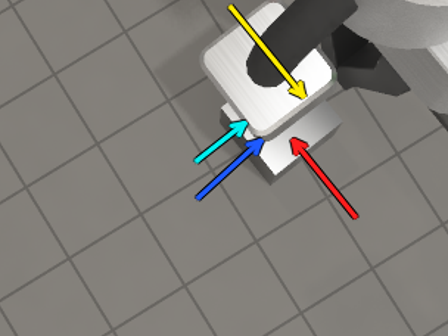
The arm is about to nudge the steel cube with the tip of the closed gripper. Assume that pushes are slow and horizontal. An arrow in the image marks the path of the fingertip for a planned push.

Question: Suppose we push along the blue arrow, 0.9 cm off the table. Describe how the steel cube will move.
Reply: It slides along with almost no turn.
